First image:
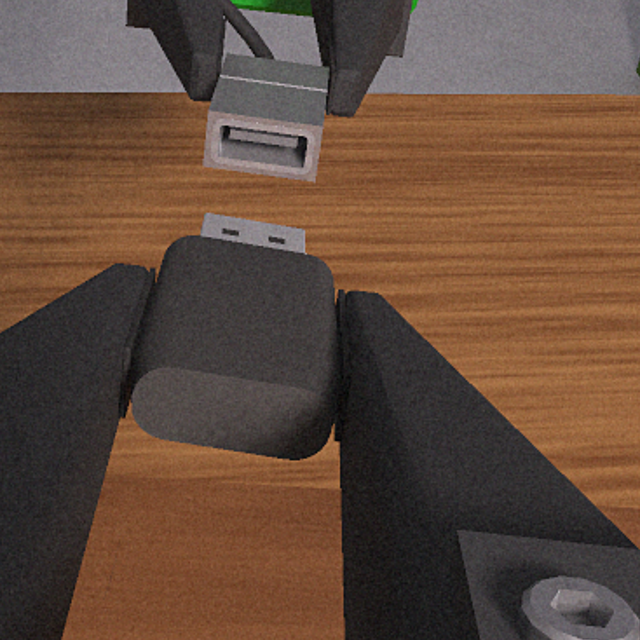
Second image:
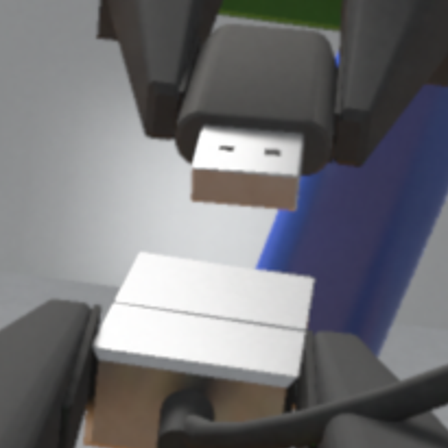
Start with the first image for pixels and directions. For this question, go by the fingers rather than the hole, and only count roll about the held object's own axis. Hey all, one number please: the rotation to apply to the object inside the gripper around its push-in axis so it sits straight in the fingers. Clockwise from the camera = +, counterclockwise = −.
-3°
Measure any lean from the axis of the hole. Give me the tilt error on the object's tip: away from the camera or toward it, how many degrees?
Away from the camera, 10°
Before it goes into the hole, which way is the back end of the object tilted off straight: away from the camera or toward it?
The back end is tilted 10° toward the camera.
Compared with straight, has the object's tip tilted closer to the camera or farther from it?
Farther from the camera.
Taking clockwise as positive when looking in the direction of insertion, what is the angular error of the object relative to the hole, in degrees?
3°
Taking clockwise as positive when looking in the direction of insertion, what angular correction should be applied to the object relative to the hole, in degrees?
-3°
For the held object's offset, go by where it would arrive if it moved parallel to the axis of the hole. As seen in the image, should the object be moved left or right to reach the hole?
Left
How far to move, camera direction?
2.6 mm away from the camera.
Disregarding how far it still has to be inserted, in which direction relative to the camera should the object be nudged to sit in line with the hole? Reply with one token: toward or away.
away
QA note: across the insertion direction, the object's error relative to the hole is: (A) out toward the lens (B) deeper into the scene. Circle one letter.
A
